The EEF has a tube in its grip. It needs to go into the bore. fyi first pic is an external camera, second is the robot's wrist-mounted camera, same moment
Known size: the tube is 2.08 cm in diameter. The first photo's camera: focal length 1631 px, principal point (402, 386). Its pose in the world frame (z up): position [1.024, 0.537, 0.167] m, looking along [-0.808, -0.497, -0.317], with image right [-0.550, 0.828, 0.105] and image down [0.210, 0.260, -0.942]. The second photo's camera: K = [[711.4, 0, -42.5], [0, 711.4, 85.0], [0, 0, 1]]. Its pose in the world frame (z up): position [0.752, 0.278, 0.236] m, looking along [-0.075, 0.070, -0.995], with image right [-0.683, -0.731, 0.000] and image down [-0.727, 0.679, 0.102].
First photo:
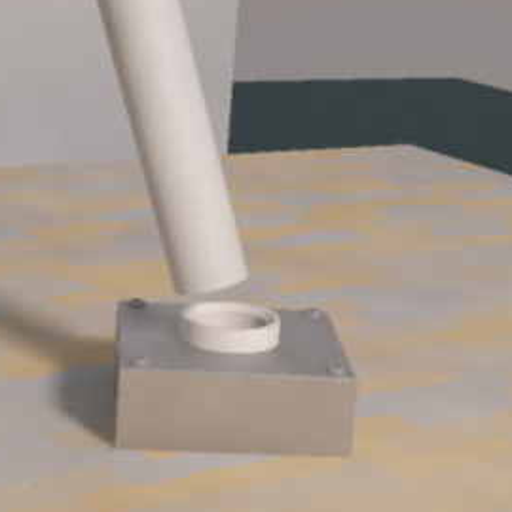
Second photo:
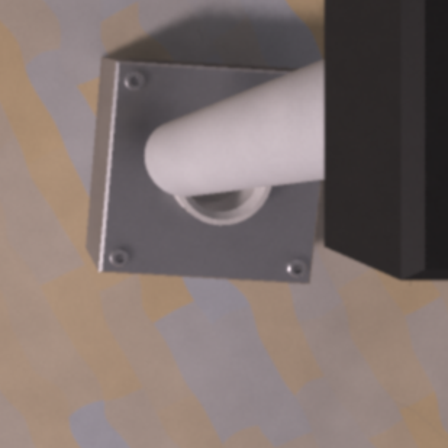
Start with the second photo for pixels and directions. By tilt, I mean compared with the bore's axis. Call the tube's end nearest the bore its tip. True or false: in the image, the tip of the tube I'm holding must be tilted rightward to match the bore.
True

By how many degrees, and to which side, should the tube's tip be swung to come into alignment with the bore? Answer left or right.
5 degrees, right

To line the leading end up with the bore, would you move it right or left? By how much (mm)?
right, 17.2 mm

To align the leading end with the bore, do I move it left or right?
right

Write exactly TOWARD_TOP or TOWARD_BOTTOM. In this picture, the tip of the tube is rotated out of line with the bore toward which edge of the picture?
TOWARD_BOTTOM

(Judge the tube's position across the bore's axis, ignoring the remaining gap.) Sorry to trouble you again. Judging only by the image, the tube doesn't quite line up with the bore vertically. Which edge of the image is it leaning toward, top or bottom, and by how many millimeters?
Top, 8.8 mm

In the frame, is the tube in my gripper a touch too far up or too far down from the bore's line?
up
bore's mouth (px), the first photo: (231, 315)
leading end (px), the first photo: (211, 283)
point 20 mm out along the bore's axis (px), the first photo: (236, 248)
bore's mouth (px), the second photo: (223, 177)
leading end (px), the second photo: (181, 158)
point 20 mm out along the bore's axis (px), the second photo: (251, 194)
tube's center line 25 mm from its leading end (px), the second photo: (223, 147)
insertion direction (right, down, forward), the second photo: [0.00, -0.10, 0.99]
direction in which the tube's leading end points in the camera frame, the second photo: [-0.09, 0.20, 0.98]
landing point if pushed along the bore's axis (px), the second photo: (166, 148)
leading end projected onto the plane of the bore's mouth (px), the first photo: (208, 332)

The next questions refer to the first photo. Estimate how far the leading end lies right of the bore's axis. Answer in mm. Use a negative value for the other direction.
-6.2

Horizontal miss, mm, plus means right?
-6.2 mm
